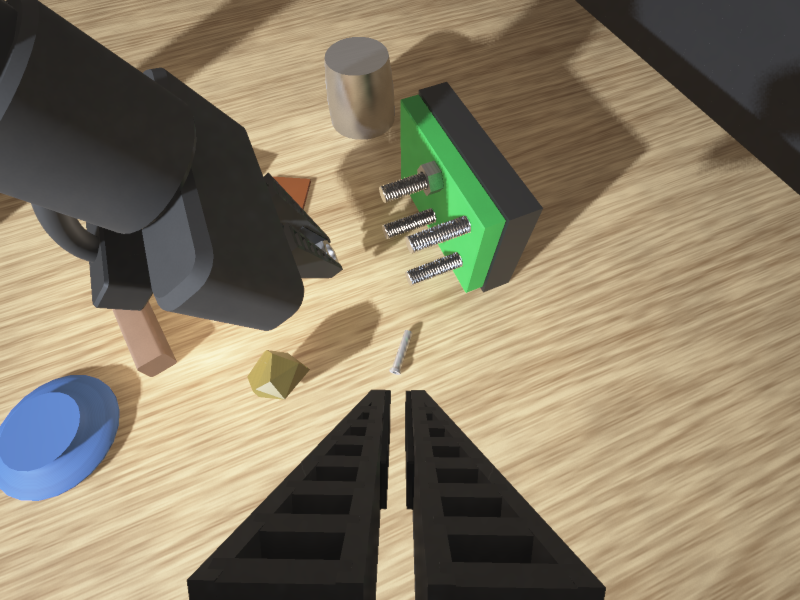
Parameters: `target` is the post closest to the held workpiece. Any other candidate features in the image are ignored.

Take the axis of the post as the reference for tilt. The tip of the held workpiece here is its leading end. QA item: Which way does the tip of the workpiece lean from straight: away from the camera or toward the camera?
The tip leans 19° toward the camera.

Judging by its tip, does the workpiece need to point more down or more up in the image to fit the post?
down

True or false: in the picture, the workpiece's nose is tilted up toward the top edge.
True
